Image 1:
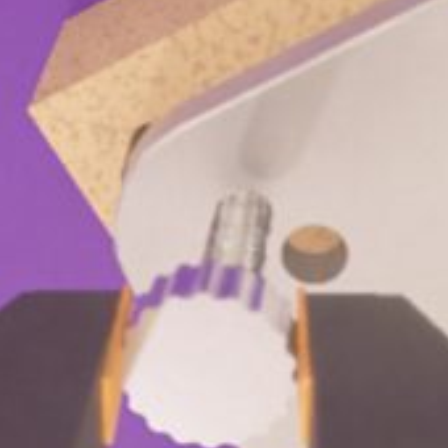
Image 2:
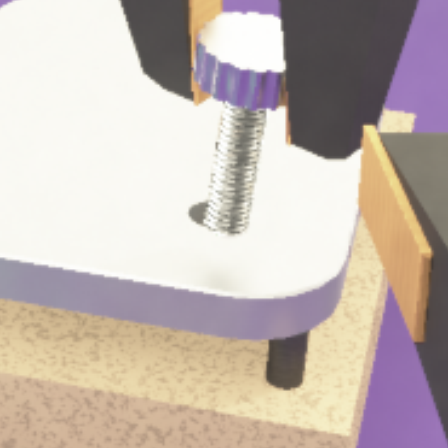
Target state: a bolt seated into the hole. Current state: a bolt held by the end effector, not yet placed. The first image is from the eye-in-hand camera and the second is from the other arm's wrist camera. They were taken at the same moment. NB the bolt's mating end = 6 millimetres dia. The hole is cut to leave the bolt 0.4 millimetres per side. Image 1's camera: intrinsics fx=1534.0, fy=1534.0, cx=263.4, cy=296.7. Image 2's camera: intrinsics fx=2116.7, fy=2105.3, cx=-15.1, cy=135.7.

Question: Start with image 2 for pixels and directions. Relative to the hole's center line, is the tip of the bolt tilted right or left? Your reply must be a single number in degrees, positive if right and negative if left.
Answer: -3
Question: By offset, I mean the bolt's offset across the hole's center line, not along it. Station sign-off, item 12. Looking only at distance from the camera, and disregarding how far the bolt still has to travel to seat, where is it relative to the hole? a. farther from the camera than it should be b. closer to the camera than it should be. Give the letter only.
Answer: b
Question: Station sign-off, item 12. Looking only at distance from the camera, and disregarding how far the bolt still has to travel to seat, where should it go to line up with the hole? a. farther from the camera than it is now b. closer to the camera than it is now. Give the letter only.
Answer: a
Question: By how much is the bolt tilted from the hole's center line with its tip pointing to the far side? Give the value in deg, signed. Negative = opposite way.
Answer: 2
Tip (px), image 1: (244, 216)
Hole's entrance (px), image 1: (314, 255)
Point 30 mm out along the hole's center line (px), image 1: (313, 426)
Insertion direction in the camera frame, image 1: [0.03, -0.49, 0.87]
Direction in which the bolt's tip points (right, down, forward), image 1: [0.10, -0.49, 0.86]
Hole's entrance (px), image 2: (213, 214)
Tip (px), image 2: (225, 225)
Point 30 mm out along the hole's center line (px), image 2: (232, 15)
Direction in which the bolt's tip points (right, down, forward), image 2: [-0.07, 0.84, 0.54]
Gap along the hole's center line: 4 mm
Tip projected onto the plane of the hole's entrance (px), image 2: (223, 252)
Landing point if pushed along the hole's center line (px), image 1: (246, 196)
